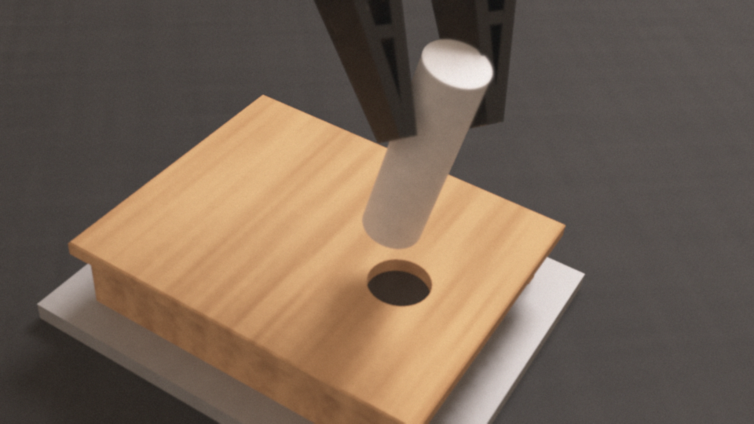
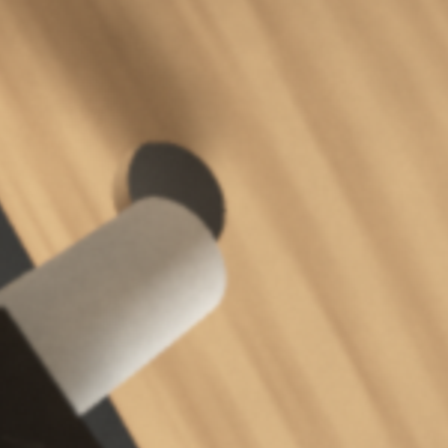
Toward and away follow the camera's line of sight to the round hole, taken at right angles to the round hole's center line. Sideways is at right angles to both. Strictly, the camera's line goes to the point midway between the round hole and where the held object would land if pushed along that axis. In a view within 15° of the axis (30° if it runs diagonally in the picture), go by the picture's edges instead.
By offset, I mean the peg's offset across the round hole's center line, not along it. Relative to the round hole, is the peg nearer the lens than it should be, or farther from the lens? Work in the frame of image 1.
Farther

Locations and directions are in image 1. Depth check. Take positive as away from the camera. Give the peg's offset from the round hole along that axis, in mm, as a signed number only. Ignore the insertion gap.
+5

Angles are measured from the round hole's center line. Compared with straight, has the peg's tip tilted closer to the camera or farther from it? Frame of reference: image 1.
Farther from the camera.

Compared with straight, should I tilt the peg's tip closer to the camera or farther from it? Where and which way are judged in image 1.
Closer to the camera.

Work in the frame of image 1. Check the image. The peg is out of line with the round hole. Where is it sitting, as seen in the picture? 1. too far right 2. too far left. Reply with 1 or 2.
2

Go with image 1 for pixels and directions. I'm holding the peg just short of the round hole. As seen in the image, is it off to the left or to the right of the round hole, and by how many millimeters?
To the left, 3 mm

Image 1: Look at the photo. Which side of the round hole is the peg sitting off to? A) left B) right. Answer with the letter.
A

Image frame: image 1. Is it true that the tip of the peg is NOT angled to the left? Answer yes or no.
no

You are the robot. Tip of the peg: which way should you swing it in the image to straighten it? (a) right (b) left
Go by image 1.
a

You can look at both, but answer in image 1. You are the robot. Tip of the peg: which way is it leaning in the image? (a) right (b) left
b
